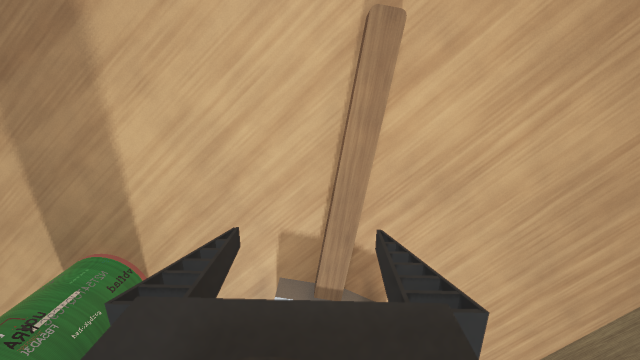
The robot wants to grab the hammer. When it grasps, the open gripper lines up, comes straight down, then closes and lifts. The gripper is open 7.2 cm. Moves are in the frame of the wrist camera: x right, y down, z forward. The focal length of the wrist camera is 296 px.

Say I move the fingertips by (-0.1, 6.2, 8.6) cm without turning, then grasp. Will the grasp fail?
No.

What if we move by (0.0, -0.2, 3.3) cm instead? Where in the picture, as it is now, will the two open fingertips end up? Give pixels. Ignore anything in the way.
(253, 224) and (366, 226)

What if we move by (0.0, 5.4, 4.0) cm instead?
(256, 305) and (364, 308)

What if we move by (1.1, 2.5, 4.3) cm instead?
(273, 262) and (380, 264)

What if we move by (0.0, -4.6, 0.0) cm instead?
(239, 151) and (375, 152)

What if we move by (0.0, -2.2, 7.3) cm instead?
(265, 190) and (358, 191)

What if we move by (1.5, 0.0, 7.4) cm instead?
(284, 218) and (377, 220)

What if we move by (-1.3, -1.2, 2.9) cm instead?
(231, 208) and (346, 210)
